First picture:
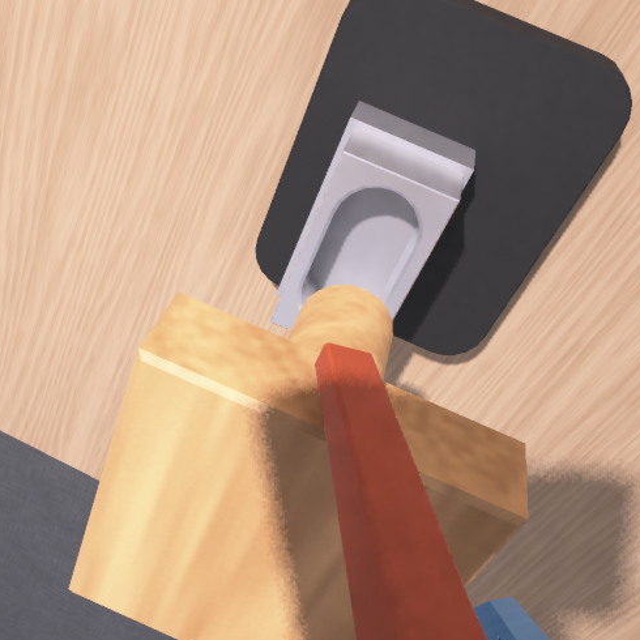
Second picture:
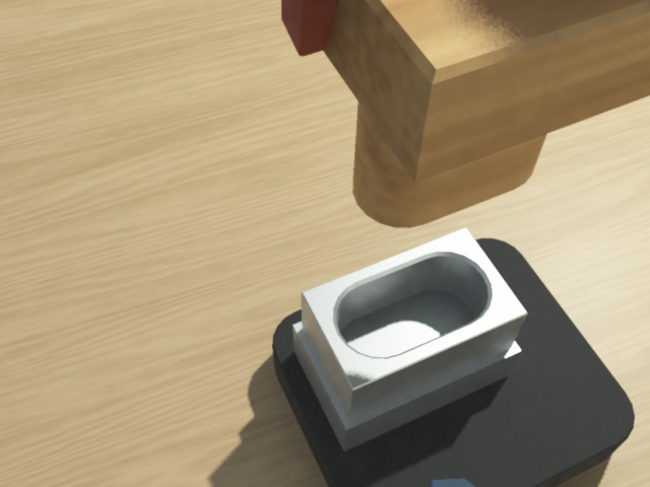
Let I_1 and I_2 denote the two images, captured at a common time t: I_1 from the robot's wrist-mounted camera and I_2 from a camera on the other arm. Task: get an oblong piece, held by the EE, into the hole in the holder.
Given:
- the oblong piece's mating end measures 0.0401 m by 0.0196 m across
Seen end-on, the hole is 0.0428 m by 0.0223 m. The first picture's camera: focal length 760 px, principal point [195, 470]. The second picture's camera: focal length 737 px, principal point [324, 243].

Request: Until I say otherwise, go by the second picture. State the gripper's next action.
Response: It's lined up and straight, so guide it straight in.
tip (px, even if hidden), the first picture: [325, 365]
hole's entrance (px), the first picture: [356, 267]
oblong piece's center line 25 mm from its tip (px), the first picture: [302, 431]
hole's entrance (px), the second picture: [413, 302]
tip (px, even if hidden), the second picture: [443, 176]
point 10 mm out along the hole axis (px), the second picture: [418, 282]
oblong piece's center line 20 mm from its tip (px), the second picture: [459, 106]
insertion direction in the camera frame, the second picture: [-0.01, 0.57, 0.82]
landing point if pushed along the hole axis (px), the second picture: [416, 302]
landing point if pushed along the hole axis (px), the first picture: [358, 265]
